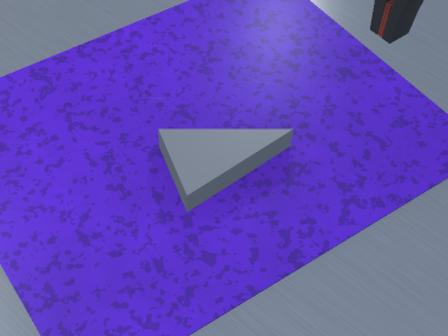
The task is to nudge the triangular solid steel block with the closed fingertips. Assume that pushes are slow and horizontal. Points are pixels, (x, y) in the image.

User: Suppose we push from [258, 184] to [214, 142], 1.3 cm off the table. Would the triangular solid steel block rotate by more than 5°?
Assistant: Yes
